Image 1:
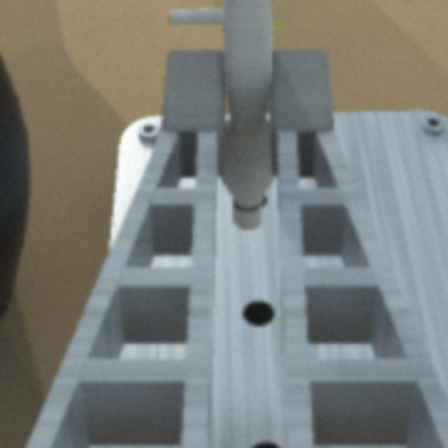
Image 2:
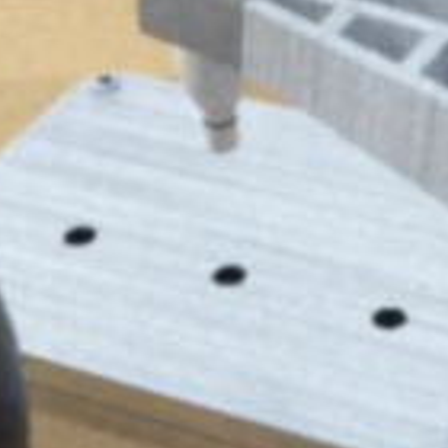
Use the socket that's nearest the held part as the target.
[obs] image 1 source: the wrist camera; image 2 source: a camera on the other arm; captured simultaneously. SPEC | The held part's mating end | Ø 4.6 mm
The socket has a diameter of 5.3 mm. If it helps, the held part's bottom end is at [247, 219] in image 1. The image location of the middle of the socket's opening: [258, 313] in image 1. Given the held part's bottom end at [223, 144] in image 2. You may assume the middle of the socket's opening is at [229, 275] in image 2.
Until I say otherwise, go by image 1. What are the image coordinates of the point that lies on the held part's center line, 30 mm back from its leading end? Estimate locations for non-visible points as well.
[247, 61]

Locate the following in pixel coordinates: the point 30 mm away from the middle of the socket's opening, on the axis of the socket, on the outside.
[259, 175]

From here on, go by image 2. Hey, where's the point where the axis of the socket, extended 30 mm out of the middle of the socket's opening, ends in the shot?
[205, 93]

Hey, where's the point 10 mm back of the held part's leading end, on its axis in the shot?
[215, 78]

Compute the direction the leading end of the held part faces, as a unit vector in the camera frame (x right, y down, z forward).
[0.04, 0.72, 0.69]

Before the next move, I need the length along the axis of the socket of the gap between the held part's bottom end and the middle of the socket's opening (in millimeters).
24.0 mm

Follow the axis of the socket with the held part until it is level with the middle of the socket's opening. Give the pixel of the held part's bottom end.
[241, 288]

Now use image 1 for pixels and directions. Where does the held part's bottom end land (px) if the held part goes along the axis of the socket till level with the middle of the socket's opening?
[247, 328]

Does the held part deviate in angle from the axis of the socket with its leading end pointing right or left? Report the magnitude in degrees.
0°

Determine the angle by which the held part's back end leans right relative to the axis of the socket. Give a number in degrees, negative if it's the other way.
0

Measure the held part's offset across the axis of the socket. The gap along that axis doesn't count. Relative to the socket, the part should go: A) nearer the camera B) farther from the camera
B

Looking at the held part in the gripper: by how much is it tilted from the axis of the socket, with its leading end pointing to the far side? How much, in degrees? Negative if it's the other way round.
0

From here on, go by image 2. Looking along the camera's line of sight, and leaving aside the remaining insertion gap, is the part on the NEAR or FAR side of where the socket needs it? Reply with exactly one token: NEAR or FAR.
NEAR
